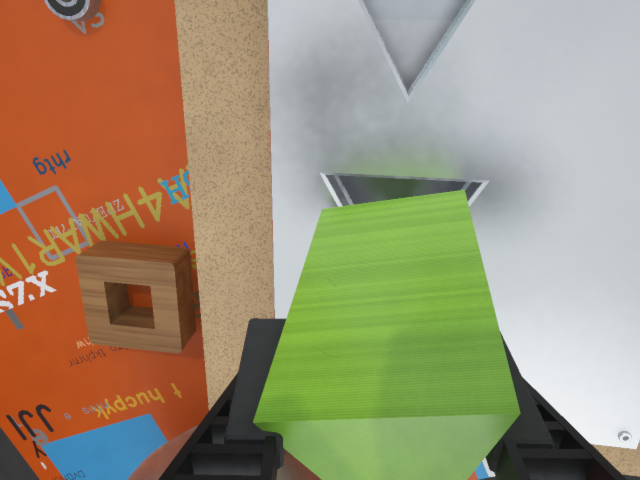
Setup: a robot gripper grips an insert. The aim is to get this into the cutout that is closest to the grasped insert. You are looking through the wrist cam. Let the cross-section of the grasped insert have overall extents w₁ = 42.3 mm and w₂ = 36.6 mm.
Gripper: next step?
Swing the insert's rear end 9° towards the camera, pivoting on its tip. Turn it 12° clockwise, as seen from its rear end. Move the insert 3.0 mm towards the camera. Then slide it straight in.
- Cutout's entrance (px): (399, 222)
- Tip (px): (396, 235)
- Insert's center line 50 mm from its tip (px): (393, 345)
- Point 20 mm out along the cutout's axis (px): (398, 245)
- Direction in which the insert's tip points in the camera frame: [0.15, -0.49, 0.86]
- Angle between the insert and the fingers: 8°
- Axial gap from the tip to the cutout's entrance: 3.7 mm
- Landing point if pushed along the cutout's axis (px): (396, 231)
